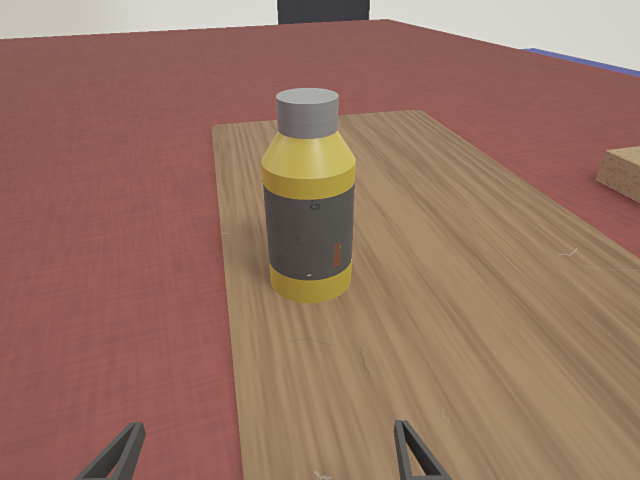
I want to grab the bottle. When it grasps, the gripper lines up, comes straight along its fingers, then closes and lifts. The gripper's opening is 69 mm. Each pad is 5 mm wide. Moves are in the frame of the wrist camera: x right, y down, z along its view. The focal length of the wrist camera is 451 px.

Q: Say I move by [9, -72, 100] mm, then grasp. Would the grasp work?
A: Yes

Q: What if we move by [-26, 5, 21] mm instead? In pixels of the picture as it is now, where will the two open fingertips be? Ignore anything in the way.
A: [89, 415] and [303, 413]

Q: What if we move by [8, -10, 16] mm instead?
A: [188, 374] and [410, 373]

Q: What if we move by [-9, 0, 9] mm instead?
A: [125, 415] and [358, 413]

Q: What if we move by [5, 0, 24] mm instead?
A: [187, 397] and [397, 396]
